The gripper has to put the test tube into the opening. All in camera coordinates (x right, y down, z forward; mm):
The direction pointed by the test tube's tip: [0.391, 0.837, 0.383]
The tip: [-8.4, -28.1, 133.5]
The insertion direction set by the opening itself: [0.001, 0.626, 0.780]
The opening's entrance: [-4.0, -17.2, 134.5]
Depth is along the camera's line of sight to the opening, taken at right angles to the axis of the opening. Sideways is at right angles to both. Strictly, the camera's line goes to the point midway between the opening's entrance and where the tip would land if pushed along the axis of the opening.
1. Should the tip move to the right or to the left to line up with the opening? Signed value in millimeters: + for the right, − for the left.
4

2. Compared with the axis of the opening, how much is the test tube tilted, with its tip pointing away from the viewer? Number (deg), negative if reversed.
-28

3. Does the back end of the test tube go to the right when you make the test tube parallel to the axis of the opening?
Yes

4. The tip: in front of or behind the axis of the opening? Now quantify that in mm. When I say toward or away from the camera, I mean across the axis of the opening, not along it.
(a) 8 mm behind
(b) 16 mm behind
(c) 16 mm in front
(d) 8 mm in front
a
